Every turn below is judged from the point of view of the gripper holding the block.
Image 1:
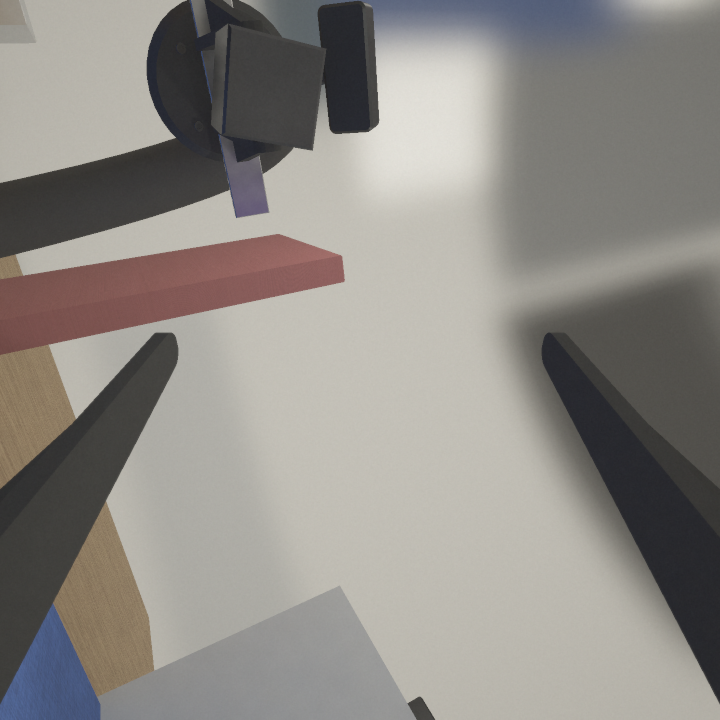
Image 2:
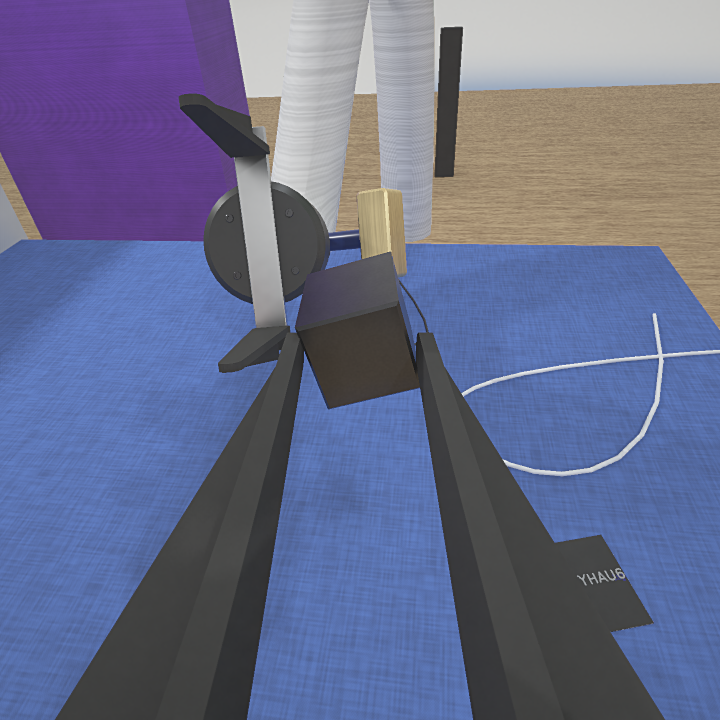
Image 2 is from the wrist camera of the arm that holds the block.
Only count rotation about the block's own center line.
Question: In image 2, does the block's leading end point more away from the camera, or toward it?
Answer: Away
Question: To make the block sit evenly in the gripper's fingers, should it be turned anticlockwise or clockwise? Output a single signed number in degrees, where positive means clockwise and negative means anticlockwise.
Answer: +16
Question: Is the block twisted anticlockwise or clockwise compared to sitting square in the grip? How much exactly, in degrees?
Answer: 16° anticlockwise
